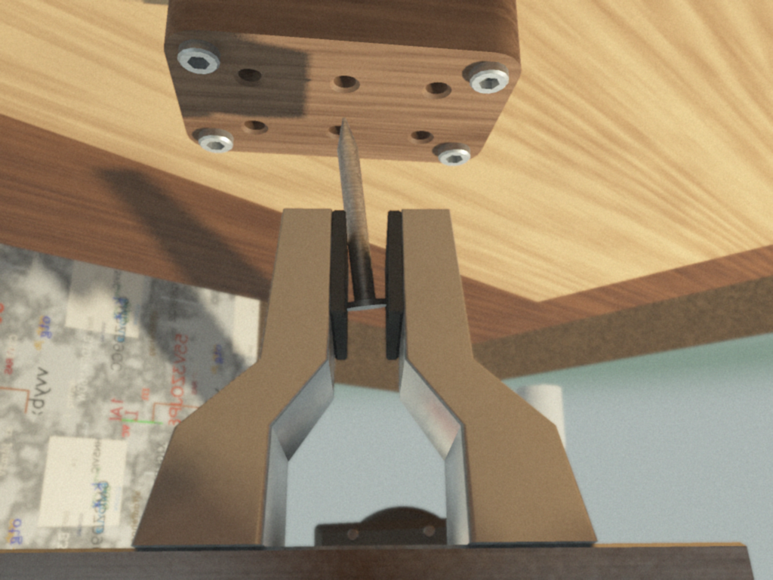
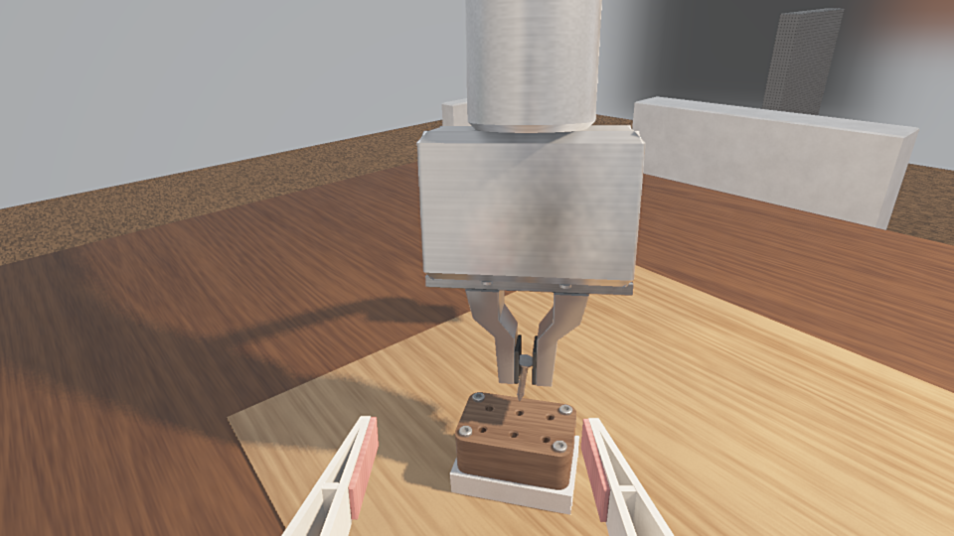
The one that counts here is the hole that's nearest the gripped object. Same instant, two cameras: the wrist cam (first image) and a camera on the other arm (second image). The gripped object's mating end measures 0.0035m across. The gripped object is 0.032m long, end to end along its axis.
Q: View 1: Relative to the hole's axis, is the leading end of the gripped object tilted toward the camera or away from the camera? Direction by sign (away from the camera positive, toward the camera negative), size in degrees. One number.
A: -11

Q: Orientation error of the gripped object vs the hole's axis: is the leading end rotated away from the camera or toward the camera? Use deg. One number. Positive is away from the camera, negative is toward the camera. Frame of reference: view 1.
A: -11

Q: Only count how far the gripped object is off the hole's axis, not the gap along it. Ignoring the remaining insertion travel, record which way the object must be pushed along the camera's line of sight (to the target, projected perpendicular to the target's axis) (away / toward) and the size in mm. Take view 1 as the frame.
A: Away, 0.7 mm

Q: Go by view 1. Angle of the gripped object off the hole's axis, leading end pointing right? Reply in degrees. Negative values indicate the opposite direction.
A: -7

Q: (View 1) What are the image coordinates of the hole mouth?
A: [344, 84]

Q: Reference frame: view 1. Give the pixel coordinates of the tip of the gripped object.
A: [344, 117]

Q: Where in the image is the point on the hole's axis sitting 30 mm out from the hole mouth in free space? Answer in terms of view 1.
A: [342, 250]

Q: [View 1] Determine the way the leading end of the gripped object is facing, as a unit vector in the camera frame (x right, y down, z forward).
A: [-0.12, -0.99, 0.10]

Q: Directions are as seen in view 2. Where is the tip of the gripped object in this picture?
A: [519, 401]

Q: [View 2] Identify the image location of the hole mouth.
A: [519, 412]

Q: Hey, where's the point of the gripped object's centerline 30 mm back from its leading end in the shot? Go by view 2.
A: [525, 362]

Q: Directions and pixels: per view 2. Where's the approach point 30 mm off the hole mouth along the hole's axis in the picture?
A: [519, 365]

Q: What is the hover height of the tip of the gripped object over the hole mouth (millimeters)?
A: 6.9 mm

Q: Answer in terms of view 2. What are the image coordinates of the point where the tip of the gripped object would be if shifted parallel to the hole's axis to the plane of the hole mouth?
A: [519, 411]

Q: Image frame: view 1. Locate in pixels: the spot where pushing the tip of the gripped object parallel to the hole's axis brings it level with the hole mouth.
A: [344, 82]

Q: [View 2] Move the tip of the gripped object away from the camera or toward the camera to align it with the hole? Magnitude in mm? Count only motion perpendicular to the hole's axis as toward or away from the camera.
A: Toward, 0.7 mm

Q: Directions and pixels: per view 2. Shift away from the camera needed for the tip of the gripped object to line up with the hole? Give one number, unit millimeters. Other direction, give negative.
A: -0.7
